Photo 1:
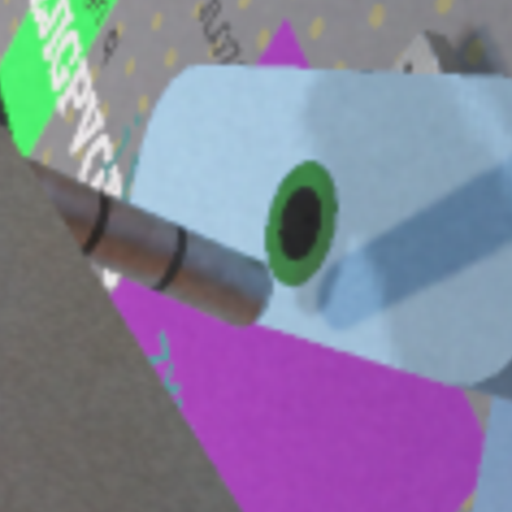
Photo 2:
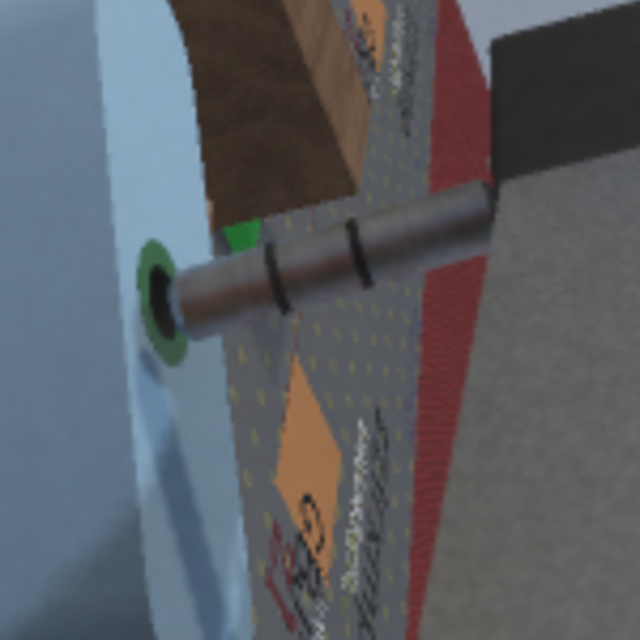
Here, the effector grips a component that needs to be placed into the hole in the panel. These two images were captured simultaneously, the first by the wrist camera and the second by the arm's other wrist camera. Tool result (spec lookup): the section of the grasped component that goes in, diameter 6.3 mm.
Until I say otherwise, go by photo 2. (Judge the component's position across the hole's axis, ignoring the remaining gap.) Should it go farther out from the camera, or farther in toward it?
Farther out from the camera, 8.1 mm.
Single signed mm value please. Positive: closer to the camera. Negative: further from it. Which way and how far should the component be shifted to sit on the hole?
-8.1
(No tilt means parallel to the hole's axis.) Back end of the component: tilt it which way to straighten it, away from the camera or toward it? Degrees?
Toward the camera, 10°
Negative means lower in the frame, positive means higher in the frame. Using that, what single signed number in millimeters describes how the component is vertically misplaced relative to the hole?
-0.8 mm
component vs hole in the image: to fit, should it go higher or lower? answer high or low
high
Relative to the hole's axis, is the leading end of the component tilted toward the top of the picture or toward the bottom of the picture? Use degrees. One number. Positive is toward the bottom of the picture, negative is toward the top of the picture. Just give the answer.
3
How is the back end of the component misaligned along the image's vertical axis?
Tilted up
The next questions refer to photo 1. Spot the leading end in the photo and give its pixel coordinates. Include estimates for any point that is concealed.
(259, 298)
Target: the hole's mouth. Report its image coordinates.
(300, 223)
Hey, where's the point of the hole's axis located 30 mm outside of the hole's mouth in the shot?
(2, 139)
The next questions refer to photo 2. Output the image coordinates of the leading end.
(176, 309)
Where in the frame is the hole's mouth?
(163, 302)
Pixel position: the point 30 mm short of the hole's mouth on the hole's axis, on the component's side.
(470, 226)
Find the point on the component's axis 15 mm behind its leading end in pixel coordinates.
(339, 259)
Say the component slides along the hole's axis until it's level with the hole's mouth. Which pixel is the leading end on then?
(133, 319)
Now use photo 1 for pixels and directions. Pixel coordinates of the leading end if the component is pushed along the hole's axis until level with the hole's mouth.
(300, 309)
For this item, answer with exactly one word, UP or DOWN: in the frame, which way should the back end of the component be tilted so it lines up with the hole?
DOWN
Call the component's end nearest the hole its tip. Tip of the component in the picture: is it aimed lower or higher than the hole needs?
lower
